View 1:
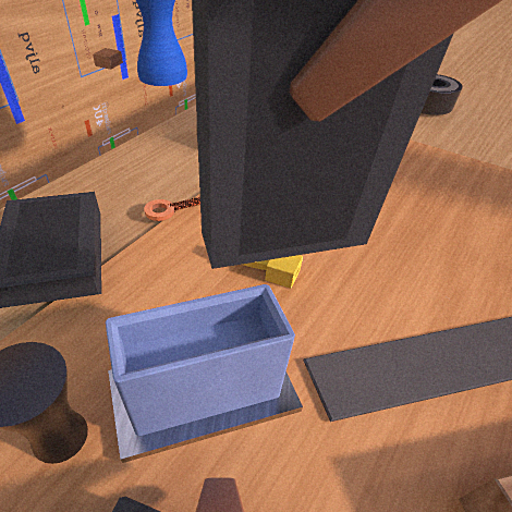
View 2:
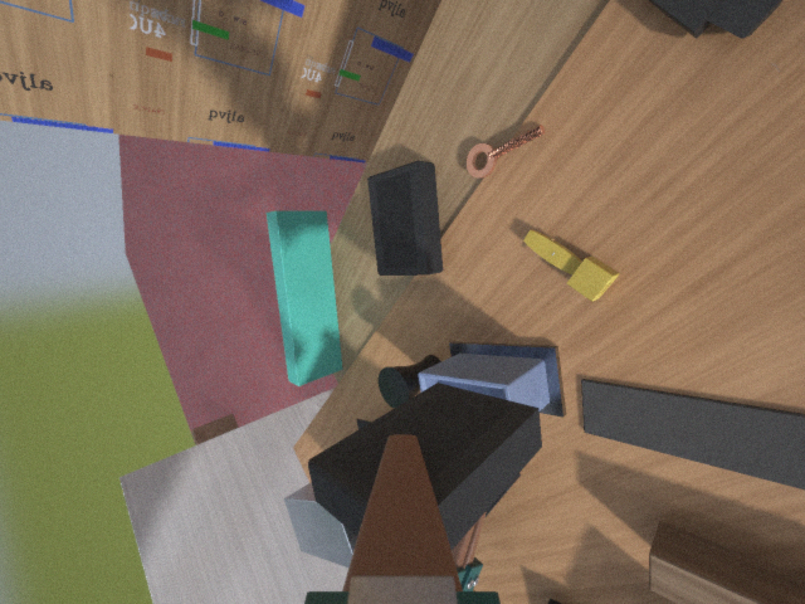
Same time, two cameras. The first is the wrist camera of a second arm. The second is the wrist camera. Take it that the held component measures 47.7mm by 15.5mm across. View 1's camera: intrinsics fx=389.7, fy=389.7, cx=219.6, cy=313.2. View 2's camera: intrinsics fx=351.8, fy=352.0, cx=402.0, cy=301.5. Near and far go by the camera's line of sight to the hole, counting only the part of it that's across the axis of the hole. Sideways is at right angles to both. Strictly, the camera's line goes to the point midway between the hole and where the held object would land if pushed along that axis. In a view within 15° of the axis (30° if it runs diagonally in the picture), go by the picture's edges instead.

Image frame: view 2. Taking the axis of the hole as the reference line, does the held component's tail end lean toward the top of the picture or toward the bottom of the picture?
down
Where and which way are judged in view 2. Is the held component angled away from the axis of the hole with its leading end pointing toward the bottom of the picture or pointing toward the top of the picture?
up
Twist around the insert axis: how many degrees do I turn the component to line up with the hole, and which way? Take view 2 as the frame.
4°, counterclockwise
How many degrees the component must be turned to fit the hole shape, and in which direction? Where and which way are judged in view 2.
4° counterclockwise
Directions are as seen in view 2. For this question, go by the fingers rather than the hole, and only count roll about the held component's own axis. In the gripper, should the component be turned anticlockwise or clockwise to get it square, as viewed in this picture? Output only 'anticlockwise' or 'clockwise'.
clockwise
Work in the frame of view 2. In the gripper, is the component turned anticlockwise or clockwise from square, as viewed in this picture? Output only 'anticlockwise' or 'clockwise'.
anticlockwise
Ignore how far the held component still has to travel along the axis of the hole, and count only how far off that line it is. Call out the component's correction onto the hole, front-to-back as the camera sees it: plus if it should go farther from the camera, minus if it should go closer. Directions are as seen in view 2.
+29.7 mm
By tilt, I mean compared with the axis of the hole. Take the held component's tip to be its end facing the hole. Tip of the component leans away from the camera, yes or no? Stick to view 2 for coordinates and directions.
No
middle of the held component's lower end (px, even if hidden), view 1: [282, 241]
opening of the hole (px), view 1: [199, 327]
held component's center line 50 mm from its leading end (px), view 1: [315, 59]
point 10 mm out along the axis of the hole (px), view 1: [197, 307]
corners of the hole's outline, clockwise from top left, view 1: [116, 323], [262, 291], [282, 331], [124, 370]
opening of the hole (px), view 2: [460, 400]
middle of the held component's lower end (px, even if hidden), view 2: [485, 409]
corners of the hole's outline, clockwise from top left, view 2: [422, 378], [501, 390], [507, 427], [427, 408]
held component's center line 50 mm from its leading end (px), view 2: [400, 477]
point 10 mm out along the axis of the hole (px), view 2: [448, 408]
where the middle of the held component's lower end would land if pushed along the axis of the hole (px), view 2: [510, 391]
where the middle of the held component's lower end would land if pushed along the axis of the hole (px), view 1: [274, 288]
